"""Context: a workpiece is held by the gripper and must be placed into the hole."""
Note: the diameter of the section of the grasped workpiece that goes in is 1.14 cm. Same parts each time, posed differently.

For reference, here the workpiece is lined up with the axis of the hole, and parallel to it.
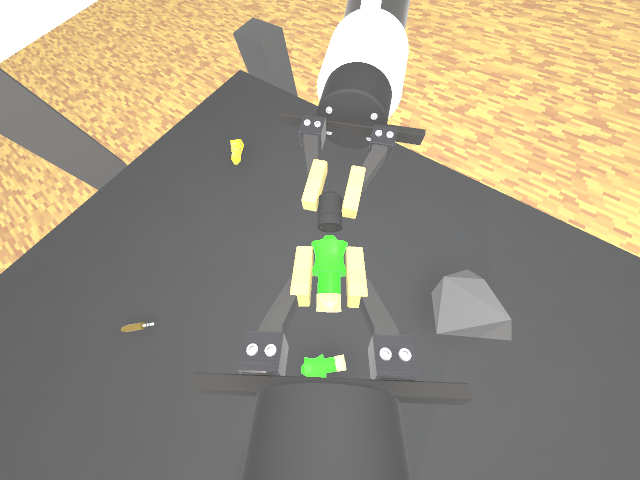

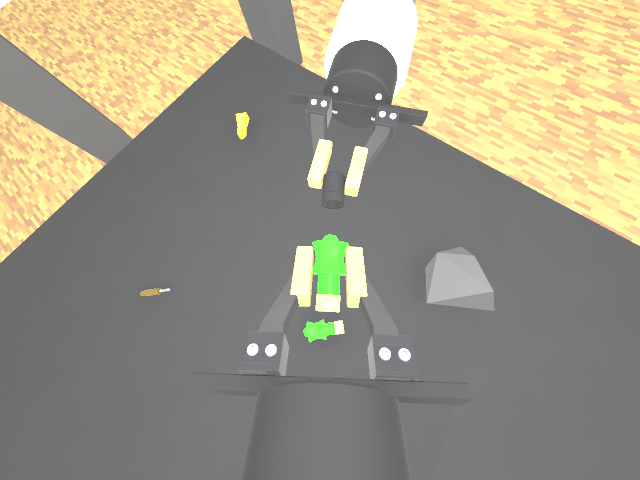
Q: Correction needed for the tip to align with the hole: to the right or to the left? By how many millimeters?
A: right, 0.6 mm
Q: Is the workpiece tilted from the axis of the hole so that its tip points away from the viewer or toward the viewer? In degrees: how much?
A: 0°

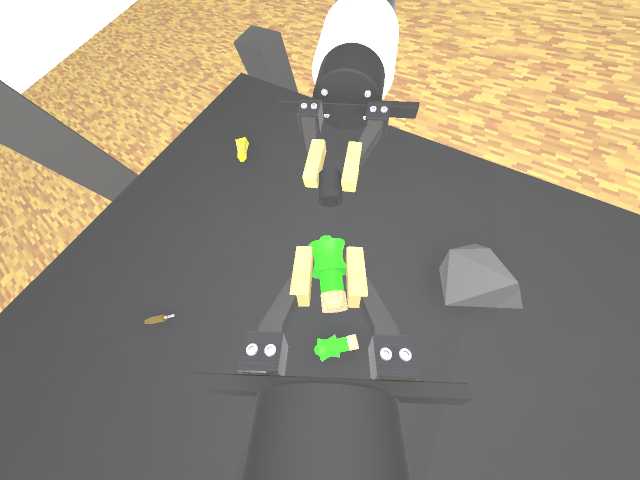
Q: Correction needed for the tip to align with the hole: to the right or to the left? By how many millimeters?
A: right, 4.1 mm
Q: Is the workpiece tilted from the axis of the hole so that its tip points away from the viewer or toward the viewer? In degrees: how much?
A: away, 5°

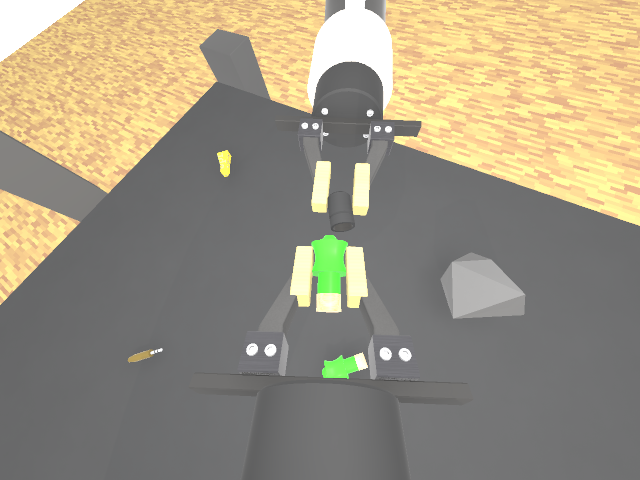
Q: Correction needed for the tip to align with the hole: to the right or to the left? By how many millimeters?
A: right, 9.6 mm

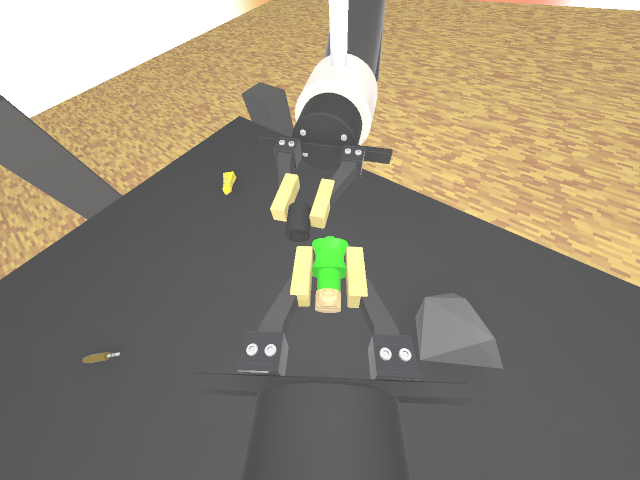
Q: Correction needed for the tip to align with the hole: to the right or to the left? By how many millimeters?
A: left, 22.0 mm
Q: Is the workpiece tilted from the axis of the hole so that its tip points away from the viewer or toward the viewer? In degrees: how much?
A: away, 1°

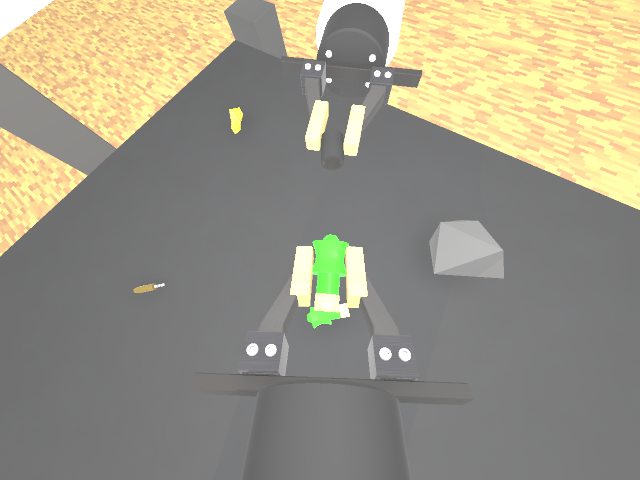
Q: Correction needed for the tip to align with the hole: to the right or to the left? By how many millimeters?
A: right, 1.7 mm
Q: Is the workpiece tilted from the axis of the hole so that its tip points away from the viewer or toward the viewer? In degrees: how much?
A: toward, 1°
